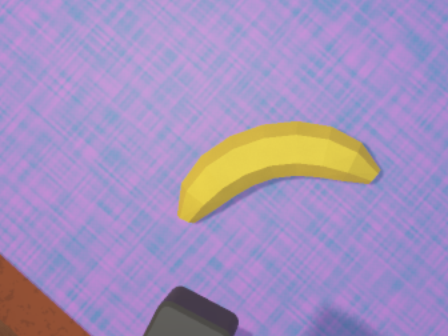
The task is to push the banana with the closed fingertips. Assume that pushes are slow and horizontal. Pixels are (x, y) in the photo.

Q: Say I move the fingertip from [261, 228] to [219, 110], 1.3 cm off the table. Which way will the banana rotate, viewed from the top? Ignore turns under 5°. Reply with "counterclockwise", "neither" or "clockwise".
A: clockwise
